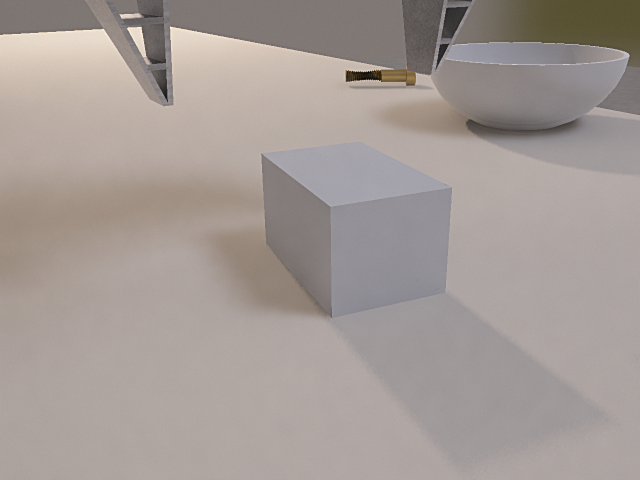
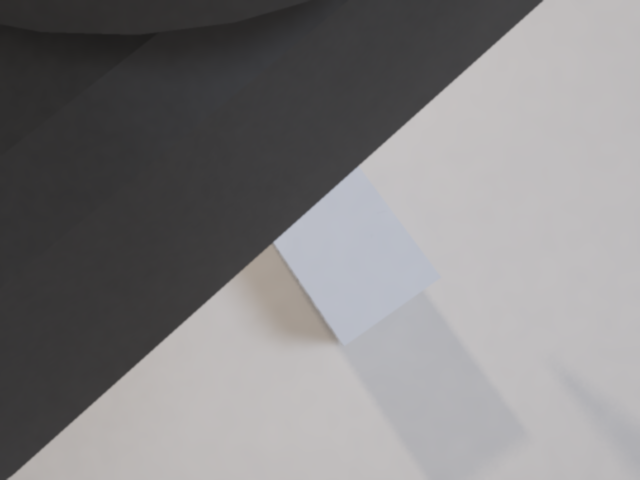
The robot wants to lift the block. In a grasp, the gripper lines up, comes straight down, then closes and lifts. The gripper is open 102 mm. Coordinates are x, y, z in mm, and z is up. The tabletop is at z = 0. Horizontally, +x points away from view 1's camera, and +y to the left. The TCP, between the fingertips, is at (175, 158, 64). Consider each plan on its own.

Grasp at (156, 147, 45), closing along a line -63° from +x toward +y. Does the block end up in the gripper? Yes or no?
No

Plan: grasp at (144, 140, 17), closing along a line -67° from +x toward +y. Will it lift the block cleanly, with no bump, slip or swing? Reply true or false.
true

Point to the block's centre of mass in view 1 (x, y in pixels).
(347, 218)
